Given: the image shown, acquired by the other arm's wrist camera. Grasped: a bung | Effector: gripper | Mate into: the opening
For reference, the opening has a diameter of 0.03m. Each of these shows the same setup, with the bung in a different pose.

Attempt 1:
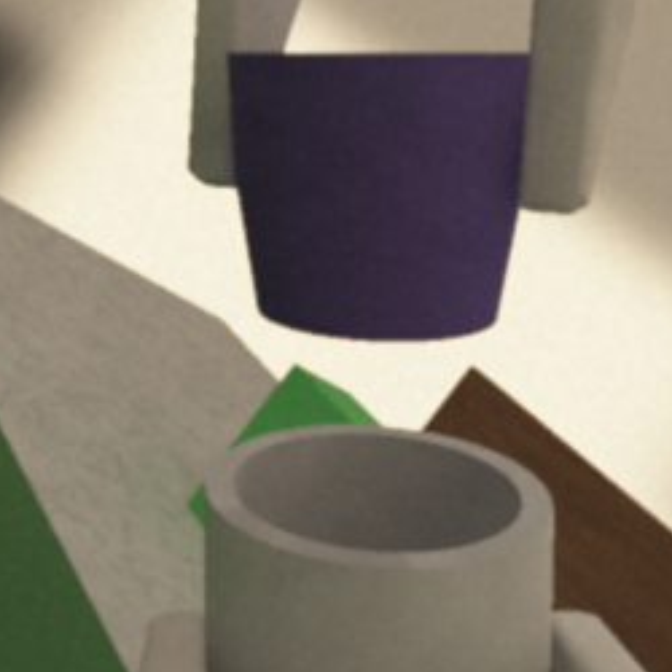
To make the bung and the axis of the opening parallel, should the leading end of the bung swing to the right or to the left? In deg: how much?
0 degrees
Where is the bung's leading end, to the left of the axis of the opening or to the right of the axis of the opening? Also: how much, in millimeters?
Left, 0.1 mm
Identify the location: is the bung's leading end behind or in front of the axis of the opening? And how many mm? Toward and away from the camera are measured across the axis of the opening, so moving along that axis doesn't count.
0.0 mm
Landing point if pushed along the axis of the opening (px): [373, 484]

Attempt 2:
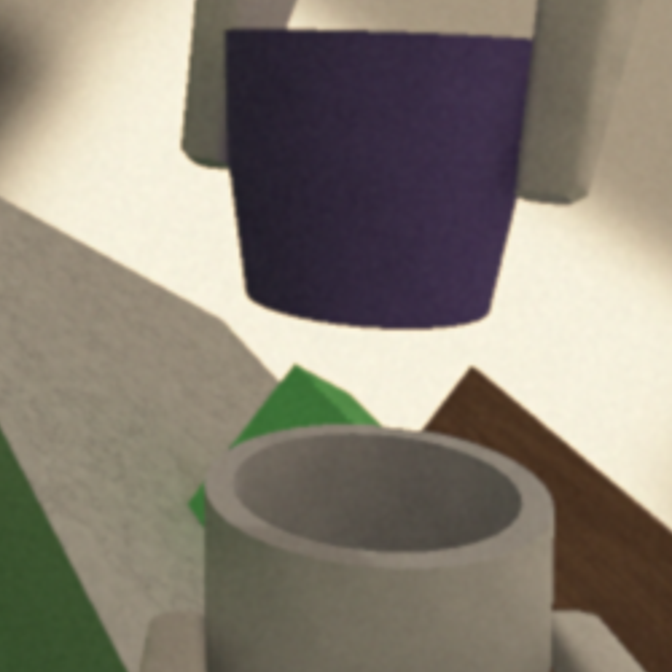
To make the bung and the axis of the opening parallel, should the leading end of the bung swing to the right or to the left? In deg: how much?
Right, 2 degrees
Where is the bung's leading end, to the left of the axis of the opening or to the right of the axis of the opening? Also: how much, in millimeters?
Left, 1.1 mm
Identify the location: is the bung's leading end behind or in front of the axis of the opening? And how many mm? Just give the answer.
In front, 2.5 mm
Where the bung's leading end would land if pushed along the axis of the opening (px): [363, 493]

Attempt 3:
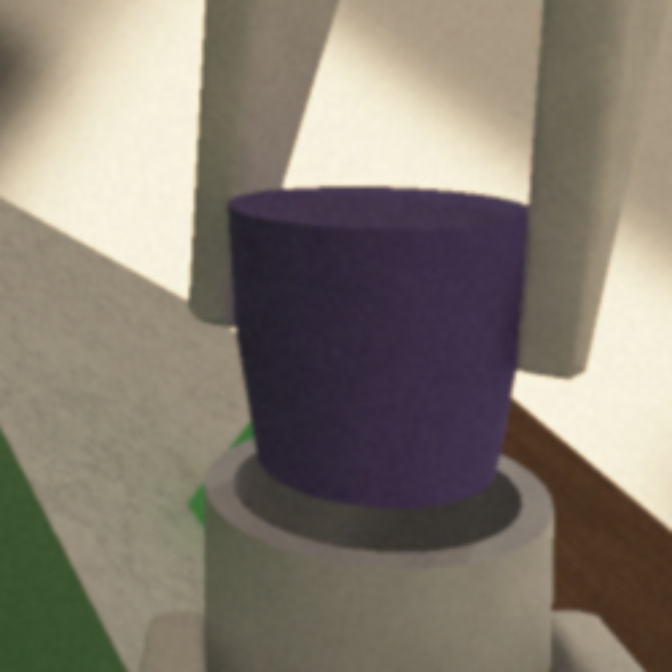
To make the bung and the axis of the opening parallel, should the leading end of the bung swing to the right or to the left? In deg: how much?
0 degrees
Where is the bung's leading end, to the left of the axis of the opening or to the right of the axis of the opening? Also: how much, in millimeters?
0.0 mm
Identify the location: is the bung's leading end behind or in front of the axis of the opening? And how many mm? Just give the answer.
0.0 mm
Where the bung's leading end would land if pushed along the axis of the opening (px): [374, 484]

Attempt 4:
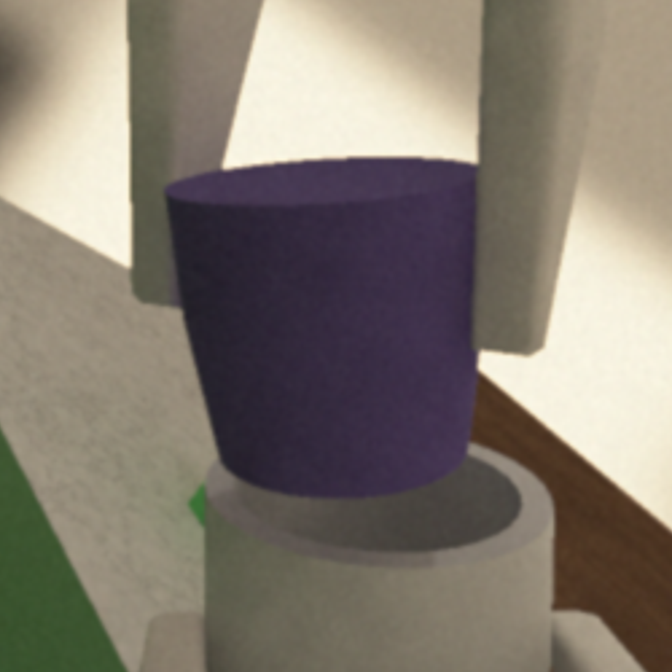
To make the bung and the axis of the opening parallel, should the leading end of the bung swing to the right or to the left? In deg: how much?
Left, 4 degrees
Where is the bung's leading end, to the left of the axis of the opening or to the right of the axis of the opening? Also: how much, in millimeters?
Left, 3.4 mm
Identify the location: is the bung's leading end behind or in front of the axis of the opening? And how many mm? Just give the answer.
In front, 6.2 mm
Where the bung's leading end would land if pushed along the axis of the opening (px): [340, 508]

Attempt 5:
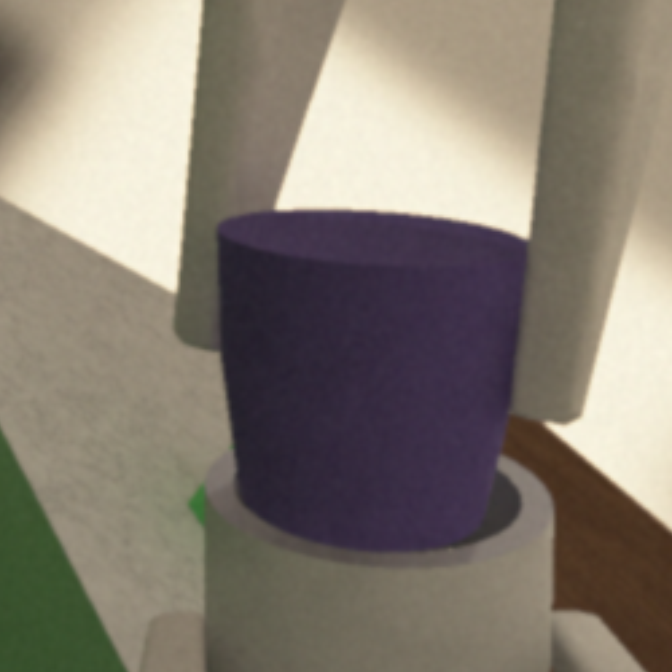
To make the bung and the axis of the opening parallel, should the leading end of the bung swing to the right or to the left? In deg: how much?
Right, 2 degrees
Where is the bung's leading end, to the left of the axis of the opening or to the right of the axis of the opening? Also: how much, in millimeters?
Left, 1.5 mm
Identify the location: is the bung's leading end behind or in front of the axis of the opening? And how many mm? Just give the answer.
In front, 3.8 mm
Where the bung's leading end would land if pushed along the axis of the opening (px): [359, 499]

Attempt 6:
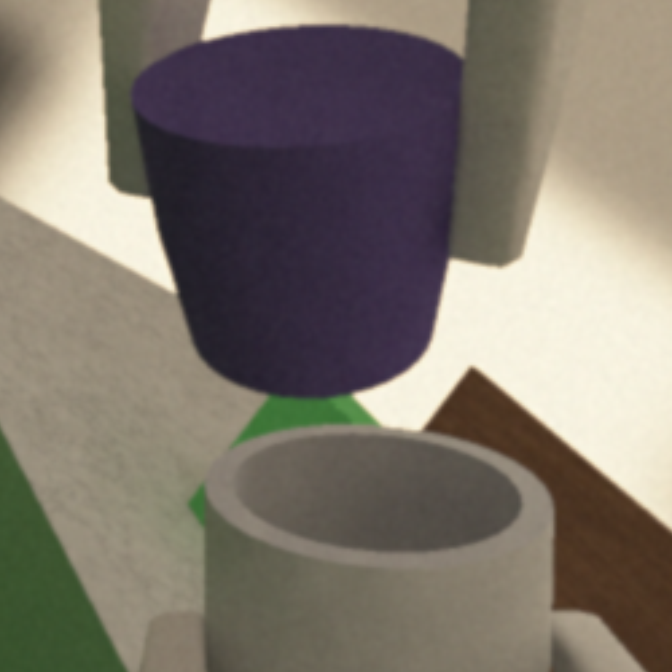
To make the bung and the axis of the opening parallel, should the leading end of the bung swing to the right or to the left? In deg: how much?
Left, 2 degrees
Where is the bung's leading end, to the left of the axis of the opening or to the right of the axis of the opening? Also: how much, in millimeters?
Left, 6.7 mm
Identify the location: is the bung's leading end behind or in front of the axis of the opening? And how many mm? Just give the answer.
In front, 3.3 mm
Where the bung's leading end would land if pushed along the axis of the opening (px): [309, 494]
